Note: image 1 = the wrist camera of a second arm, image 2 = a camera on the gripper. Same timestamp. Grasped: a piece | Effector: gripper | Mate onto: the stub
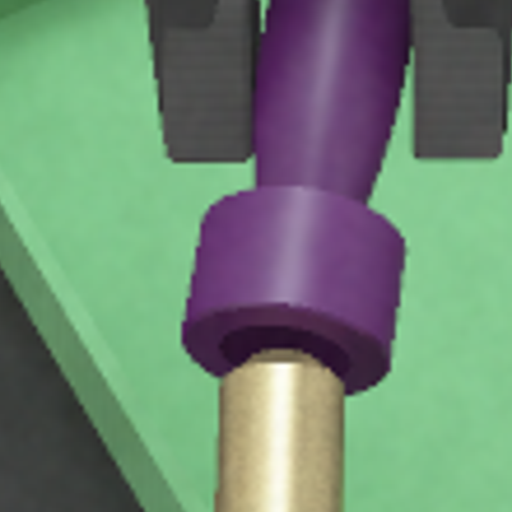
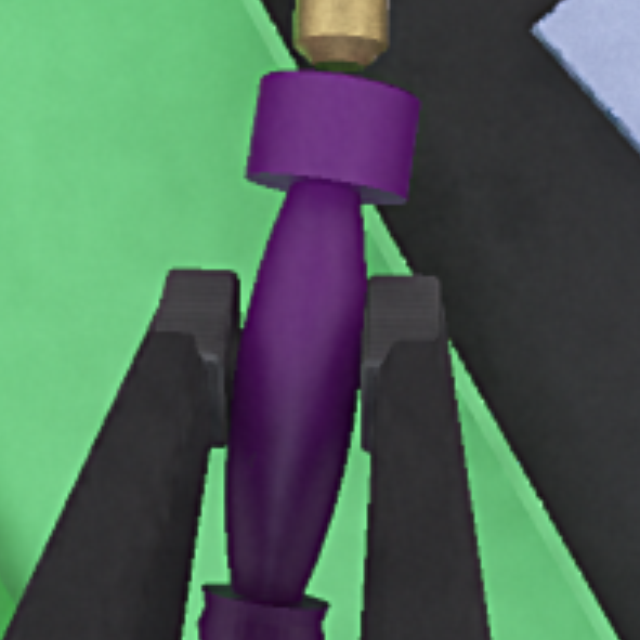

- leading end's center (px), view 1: [285, 355]
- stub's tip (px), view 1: [283, 364]
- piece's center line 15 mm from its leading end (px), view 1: [313, 179]
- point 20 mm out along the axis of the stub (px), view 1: [291, 129]
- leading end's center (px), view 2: [340, 89]
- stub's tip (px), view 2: [339, 66]
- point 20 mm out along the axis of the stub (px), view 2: [332, 278]
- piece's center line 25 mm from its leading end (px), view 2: [301, 350]
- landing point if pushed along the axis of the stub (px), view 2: [341, 70]
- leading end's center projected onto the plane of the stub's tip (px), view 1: [284, 378]
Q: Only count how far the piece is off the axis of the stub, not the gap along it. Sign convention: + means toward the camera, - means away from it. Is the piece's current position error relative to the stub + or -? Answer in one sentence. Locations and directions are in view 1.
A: The error is -.
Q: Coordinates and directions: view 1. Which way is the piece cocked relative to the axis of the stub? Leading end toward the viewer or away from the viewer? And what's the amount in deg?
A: 1° away
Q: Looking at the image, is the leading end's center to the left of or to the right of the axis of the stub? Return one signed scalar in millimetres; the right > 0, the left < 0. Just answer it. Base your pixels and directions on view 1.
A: 0.1
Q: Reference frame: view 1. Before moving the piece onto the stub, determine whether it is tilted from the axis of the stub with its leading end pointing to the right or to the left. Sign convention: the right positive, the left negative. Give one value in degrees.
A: -7
